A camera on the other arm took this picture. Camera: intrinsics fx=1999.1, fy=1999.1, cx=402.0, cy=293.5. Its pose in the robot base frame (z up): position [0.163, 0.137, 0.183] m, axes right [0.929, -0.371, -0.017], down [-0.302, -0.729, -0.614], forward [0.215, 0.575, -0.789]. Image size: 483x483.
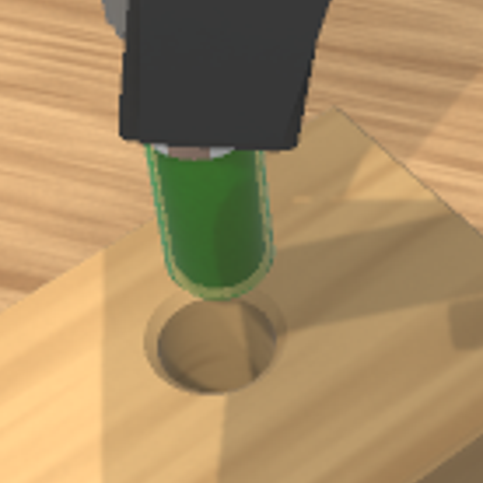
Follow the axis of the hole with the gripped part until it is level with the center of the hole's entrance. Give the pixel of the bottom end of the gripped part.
(226, 301)

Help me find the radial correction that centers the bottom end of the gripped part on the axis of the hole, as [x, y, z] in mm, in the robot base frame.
[-2.3, -3.7, 0.0]

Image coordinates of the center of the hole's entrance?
(215, 336)

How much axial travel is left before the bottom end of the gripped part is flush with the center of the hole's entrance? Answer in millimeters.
6 mm

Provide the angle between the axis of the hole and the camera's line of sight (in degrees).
37 degrees

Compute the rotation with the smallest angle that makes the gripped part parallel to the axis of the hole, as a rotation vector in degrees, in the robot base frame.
[0, 0, 0]

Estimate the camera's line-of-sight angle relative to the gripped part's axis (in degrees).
39 degrees

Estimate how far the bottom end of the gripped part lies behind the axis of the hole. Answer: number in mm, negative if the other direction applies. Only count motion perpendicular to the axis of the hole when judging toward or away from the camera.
4

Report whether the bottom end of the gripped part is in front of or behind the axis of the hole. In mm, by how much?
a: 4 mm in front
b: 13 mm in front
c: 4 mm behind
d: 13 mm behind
c

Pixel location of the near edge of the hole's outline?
(222, 384)

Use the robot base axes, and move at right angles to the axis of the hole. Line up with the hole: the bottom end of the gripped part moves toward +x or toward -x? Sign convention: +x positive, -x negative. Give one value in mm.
-2

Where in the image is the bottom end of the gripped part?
(220, 261)

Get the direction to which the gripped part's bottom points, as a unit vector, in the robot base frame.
[0.00, 0.00, -1.00]

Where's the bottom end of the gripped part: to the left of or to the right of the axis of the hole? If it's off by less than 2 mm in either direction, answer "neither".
neither

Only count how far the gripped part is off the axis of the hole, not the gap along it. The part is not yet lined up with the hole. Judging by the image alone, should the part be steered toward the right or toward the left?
Toward the left

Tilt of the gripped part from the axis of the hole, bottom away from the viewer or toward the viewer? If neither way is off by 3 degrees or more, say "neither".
neither
